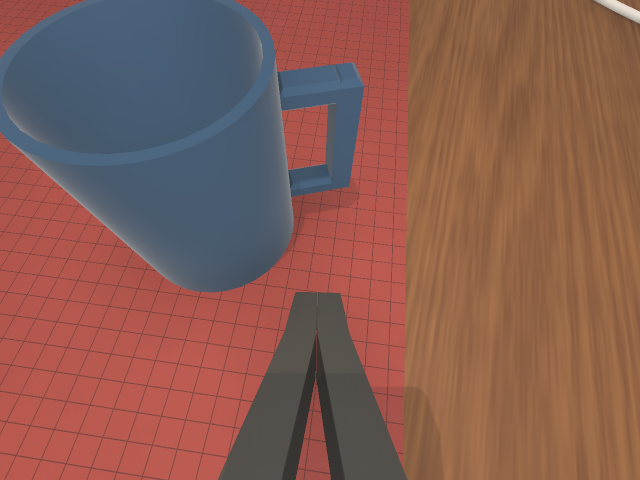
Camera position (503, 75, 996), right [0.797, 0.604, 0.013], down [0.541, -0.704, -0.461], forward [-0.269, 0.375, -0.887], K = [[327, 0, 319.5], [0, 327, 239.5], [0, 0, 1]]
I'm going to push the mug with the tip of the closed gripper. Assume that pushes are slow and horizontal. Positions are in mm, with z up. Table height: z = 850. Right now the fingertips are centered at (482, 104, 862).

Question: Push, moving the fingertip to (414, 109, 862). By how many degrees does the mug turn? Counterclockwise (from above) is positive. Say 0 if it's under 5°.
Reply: -28
